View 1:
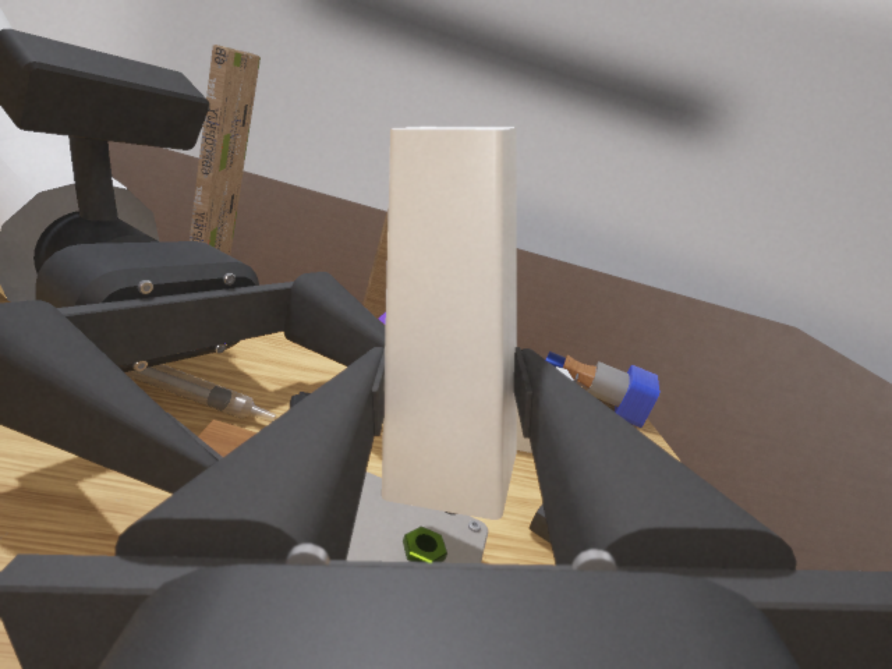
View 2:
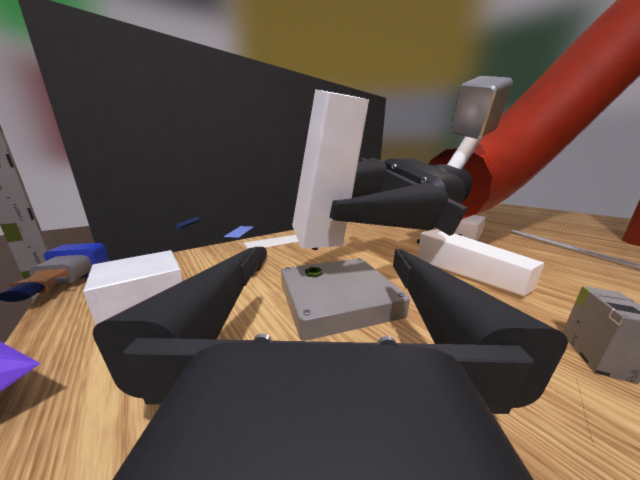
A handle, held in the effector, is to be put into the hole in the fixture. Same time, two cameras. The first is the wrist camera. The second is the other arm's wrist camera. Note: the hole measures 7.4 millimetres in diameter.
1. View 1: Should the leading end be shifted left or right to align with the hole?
Left

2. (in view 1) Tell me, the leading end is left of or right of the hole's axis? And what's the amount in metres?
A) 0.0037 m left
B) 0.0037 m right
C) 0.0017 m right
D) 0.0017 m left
B

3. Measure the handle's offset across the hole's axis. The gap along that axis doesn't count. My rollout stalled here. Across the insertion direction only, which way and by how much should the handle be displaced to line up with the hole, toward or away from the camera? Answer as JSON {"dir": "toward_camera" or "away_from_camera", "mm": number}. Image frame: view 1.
{"dir": "away_from_camera", "mm": 1.6}

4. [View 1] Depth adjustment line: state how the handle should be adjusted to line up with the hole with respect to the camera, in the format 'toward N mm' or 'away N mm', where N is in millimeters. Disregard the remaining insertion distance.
away 1.6 mm

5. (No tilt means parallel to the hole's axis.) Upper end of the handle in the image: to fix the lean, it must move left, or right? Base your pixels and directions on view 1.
right
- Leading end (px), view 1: (452, 508)
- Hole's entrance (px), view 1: (426, 543)
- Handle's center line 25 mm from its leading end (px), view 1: (453, 438)
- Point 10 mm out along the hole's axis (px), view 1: (435, 519)
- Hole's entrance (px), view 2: (313, 270)
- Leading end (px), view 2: (314, 248)
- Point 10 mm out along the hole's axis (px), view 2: (313, 259)
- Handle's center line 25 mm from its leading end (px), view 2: (319, 222)
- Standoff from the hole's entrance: 0.0179 m
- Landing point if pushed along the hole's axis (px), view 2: (314, 268)
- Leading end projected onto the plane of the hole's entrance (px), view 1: (435, 551)

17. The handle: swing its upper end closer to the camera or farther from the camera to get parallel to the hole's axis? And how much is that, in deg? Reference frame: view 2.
15° farther

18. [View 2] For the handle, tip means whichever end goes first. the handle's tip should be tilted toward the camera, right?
yes
